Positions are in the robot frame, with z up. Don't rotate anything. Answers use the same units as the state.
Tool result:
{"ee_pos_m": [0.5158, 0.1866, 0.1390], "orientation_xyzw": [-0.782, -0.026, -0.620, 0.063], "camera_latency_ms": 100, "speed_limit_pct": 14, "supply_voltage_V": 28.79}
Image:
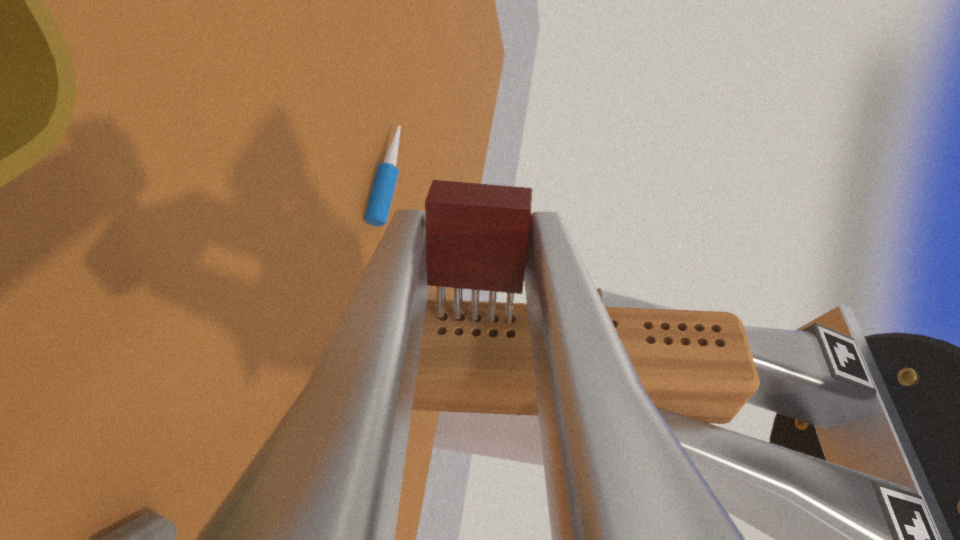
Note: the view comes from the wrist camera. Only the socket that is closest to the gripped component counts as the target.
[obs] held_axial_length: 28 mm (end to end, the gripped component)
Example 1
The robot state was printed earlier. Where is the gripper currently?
[0.5158, 0.1866, 0.1390]
